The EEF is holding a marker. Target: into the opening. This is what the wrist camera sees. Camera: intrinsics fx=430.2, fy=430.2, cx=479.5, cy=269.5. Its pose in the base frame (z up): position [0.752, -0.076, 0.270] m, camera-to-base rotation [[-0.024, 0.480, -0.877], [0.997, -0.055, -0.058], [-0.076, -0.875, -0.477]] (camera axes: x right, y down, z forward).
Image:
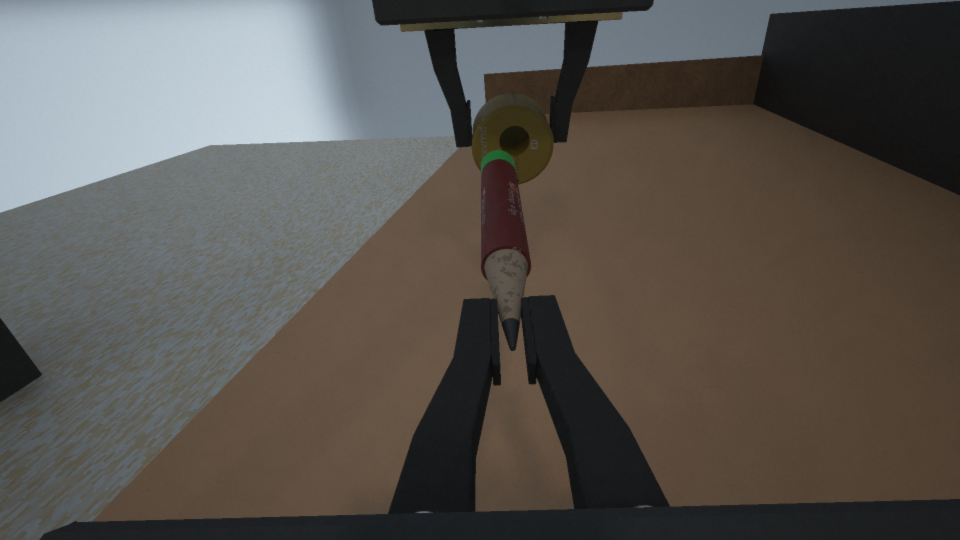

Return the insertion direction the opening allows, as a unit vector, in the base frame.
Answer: [-0.99, -0.01, 0.12]

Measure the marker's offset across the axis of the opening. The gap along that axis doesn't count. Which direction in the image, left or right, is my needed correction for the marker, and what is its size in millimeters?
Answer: Right, 12 mm

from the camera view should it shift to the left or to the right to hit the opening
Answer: to the right

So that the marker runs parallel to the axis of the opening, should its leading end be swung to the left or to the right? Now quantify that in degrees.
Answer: 0°

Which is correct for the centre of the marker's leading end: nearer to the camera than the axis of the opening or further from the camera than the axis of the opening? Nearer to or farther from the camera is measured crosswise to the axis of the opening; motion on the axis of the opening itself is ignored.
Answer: Nearer

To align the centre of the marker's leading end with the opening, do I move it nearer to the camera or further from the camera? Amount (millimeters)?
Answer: 3 mm further

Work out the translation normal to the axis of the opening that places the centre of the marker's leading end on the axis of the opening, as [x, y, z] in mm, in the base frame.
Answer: [-0.4, 11.8, -1.6]

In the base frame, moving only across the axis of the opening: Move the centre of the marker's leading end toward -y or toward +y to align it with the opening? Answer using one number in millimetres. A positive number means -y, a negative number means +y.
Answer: -12

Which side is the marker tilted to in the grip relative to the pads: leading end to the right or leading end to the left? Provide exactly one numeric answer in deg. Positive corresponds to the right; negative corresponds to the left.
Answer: 0

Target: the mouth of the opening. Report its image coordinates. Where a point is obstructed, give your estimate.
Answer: (514, 141)

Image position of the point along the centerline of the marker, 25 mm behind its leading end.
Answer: (499, 185)

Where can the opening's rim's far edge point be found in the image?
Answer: (516, 155)

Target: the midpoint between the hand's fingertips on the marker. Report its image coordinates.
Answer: (509, 308)

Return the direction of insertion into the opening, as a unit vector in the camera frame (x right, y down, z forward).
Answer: [0.00, -0.58, 0.81]

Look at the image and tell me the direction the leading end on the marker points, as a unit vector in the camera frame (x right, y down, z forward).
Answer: [0.00, -0.58, 0.81]

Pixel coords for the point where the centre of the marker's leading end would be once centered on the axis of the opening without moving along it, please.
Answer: (519, 167)

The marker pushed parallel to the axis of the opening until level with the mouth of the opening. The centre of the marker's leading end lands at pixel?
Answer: (495, 139)
